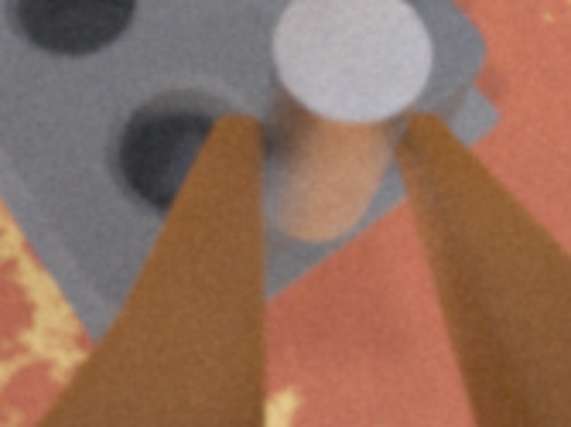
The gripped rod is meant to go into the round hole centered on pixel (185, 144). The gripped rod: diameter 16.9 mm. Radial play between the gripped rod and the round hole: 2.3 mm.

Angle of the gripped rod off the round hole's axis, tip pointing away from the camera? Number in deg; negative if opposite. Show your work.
If it were straight, the gripped rod would be seen about 18° from end-on
It's seen about 20° from end-on
Its upper end leans 20 - 18 = 2° farther from the camera, so its tip points closer to the camera
So: -2

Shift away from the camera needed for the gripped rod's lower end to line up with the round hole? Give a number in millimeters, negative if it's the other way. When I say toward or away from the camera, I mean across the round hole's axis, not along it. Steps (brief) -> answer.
Tip at (313, 187), round hole at (185, 144)
Gap along the axis ≈ 5.5 mm
Pushed straight in, it lands at (311, 198)
Its miss has a component of 51.7 px closer to the camera
Scale that way ≈ 6.06 px/mm
Offset = 51.7 / 6.06 = 8.5 mm
So: 8.5

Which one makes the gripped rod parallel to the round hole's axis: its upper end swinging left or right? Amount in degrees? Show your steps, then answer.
Tip at (313, 187)
30 mm back along its center line: (338, 102)
If it were straight, that would be at (331, 108)
The difference has a component of 7.0 px right
At about 8.43 px/mm, that's 7.0 / 8.43 = 0.8 mm
Its upper end leans asin(0.8 / 30) = 2° that way, so its tip points left
So: left, 2°
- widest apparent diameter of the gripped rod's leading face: 114 px
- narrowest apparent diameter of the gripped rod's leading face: 105 px
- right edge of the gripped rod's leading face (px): (370, 187)
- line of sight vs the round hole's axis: 21°
